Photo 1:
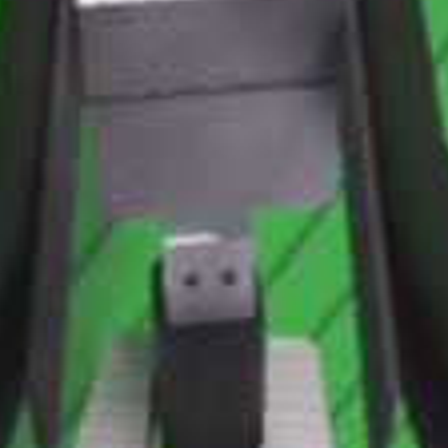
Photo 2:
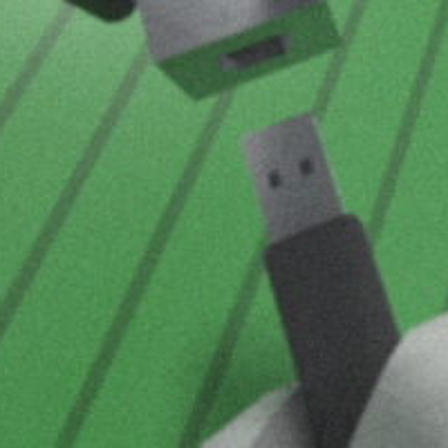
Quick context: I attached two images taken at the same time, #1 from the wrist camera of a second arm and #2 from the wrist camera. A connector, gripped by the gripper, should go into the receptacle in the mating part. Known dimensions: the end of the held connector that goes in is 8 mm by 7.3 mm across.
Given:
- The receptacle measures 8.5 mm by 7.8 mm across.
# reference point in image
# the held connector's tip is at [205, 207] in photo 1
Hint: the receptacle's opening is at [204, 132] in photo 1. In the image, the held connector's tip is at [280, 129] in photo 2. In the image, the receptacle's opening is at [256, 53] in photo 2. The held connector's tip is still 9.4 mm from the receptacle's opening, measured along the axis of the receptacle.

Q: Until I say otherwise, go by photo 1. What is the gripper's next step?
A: It's lined up and straight, so guide it straight in.

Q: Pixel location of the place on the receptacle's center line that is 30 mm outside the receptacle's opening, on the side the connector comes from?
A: [209, 347]

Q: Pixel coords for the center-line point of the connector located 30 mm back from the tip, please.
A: [209, 403]

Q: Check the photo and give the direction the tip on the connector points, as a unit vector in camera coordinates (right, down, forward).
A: [-0.03, -0.75, -0.66]

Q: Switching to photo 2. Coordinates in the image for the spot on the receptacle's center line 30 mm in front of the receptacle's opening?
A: [339, 315]

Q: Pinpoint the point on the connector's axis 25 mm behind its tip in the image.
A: [352, 359]

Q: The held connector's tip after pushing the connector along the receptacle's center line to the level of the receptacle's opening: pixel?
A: [256, 53]

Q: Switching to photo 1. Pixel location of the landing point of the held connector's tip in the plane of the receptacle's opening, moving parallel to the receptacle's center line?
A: [203, 133]
